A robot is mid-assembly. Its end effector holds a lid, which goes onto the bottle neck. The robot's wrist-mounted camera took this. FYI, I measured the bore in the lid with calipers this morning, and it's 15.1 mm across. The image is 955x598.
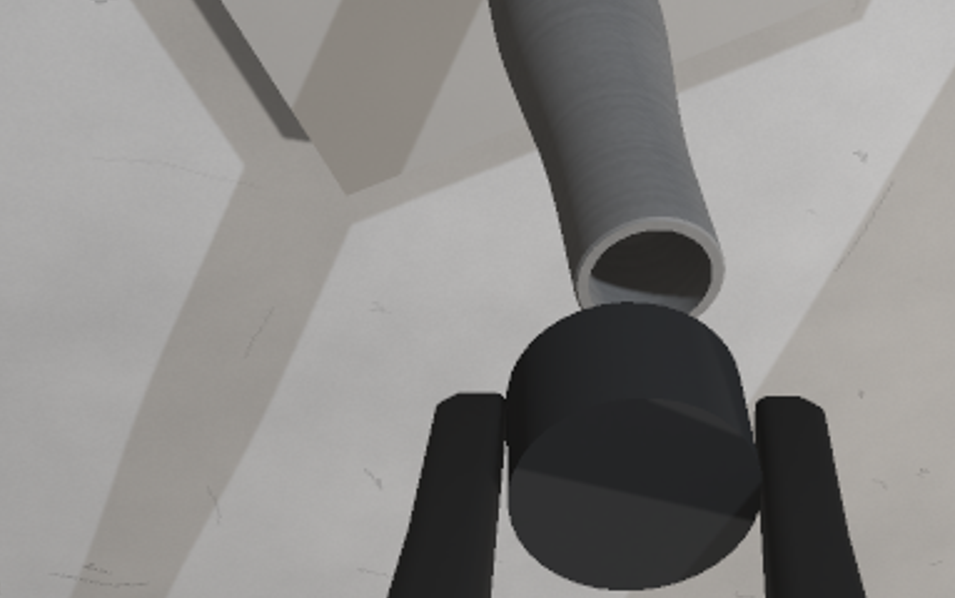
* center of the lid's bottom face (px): (624, 397)
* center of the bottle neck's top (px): (650, 280)
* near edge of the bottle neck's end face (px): (636, 221)
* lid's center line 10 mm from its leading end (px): (633, 473)
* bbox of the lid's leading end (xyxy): [506, 299, 740, 486]

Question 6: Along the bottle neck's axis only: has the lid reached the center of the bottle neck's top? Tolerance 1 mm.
no
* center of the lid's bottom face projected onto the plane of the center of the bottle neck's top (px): (594, 271)

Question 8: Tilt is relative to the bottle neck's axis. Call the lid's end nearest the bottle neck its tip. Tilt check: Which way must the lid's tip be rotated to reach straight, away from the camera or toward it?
The tip must be rotated 7° toward the camera.

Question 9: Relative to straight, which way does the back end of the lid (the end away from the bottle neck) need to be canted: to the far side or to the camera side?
Far side

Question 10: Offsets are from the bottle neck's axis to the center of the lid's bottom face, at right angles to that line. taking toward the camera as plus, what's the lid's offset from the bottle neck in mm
+2.8 mm

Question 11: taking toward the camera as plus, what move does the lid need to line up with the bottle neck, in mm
-2.8 mm

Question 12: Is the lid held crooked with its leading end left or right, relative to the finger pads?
left
